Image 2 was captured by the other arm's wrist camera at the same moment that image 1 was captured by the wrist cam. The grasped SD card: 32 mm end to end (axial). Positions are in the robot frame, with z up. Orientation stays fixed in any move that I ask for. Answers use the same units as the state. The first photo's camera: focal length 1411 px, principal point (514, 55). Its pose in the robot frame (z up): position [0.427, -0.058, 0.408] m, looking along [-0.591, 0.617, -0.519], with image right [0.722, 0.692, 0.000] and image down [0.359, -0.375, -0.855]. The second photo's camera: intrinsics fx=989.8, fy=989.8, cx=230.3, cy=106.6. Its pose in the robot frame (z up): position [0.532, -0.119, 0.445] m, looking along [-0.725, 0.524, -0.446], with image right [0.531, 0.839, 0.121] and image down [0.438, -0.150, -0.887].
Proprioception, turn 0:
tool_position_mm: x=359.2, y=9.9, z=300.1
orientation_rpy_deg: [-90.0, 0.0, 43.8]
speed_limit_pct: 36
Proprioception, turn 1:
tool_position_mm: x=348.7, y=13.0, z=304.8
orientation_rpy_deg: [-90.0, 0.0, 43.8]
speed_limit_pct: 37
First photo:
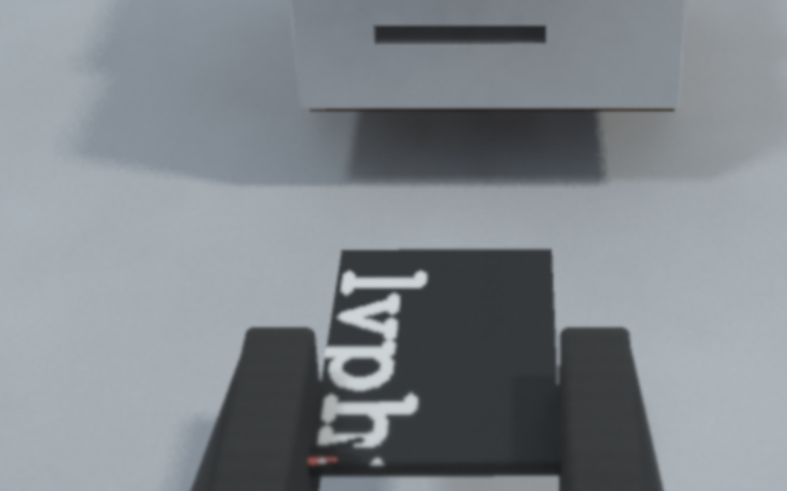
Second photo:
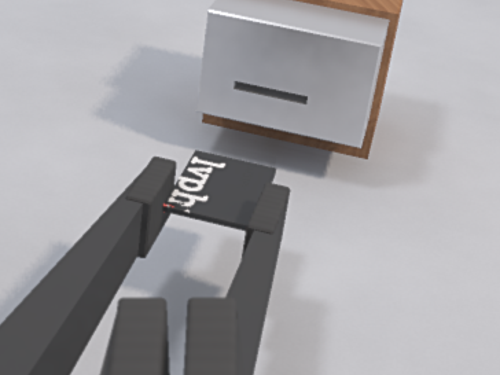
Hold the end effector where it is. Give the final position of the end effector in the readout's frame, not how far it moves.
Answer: x=348.7, y=13.0, z=304.8

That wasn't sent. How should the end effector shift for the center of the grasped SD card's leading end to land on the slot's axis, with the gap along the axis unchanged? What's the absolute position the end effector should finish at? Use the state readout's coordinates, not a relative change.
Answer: x=348.7, y=13.0, z=304.6

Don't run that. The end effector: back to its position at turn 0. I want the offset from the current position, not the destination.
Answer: x=10.5, y=-3.1, z=-4.7
